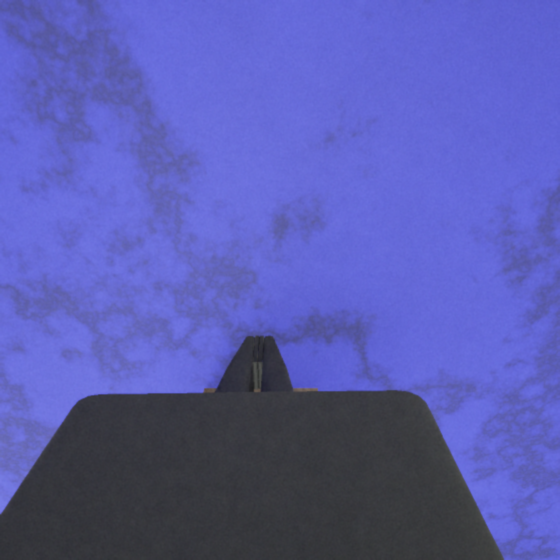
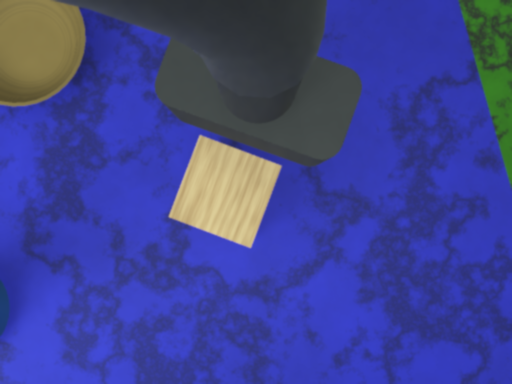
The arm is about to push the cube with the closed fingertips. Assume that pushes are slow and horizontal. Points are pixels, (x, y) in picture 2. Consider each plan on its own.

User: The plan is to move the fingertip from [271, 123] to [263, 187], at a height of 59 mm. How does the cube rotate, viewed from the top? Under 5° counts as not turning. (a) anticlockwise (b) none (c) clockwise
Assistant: c

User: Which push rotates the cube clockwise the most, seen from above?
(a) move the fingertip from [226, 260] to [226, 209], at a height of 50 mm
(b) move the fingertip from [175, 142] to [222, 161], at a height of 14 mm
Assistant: (b)

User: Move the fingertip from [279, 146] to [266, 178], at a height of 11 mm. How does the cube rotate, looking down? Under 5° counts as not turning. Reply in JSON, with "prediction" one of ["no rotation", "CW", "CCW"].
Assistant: {"prediction": "CW"}

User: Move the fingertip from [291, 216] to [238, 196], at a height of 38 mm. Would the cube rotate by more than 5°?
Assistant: No.

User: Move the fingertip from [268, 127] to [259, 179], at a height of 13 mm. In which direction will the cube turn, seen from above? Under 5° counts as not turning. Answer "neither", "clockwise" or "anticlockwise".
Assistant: clockwise
